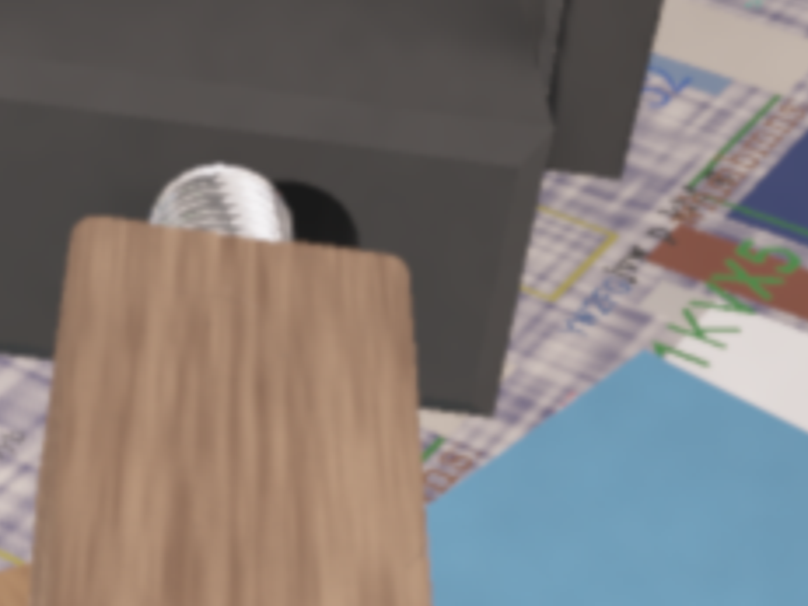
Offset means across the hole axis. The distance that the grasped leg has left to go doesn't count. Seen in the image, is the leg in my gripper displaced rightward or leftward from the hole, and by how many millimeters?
Leftward, 4.4 mm
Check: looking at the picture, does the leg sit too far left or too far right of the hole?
Too far left
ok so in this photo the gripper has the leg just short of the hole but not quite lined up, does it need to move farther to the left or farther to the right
farther to the right
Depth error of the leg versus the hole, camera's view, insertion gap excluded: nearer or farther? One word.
nearer
